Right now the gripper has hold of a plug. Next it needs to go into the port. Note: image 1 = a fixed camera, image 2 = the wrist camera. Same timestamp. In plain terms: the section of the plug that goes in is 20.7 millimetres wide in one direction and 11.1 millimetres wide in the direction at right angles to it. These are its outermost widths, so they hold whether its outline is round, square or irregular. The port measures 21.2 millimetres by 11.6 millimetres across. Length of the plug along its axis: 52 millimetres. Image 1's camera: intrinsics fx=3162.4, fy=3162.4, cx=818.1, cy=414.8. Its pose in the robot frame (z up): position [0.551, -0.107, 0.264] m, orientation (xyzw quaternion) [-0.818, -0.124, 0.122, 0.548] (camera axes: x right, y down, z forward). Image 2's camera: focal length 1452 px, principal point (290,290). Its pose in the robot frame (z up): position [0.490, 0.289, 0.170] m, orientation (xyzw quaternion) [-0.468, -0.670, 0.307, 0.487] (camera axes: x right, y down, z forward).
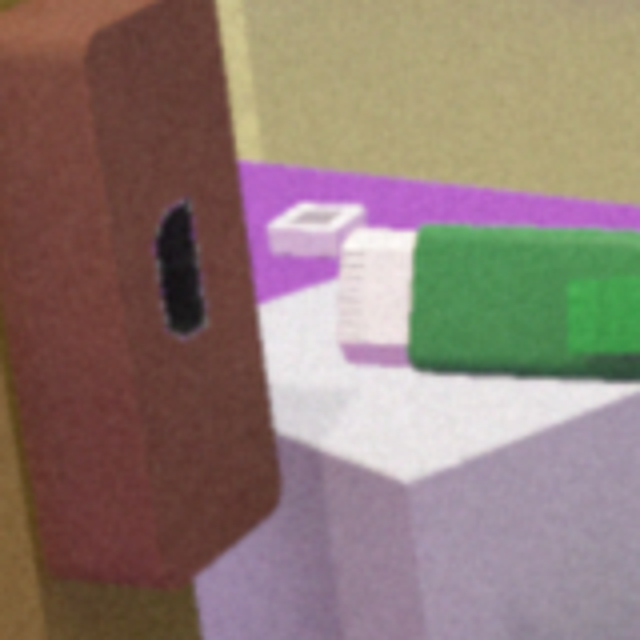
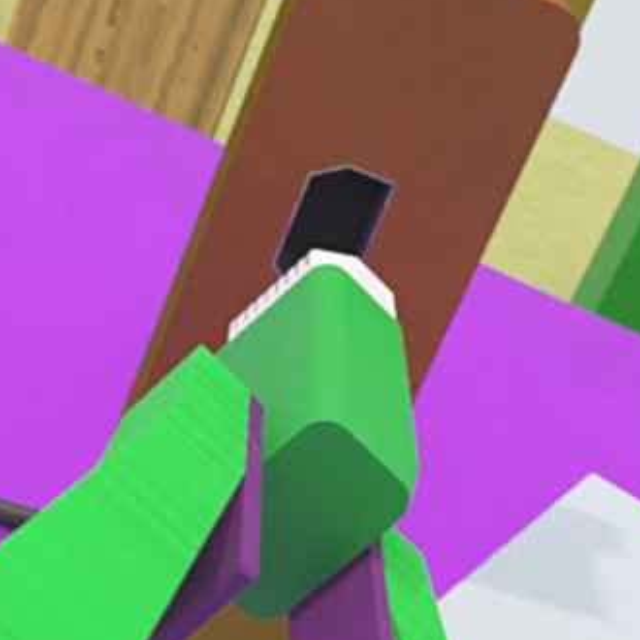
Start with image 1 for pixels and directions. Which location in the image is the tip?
(353,297)

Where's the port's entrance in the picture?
(179,273)

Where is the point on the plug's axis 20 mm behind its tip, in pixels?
(473,301)

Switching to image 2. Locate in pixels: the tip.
(302,316)

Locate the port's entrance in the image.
(329,234)

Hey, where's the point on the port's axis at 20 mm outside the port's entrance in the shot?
(319,278)

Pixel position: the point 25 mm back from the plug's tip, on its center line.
(299,399)

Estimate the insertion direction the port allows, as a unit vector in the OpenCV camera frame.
[0.09, -0.33, 0.94]

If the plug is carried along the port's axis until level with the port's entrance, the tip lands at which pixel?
(319,243)

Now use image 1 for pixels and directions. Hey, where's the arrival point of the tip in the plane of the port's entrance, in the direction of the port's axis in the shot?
(178,285)

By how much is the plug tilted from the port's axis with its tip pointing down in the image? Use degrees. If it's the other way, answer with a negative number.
1

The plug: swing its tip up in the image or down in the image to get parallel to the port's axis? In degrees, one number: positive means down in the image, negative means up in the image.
-1

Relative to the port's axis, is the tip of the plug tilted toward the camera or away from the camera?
Toward

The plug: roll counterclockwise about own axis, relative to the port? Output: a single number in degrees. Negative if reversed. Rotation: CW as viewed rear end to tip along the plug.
-25

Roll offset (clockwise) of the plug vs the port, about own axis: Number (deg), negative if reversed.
25
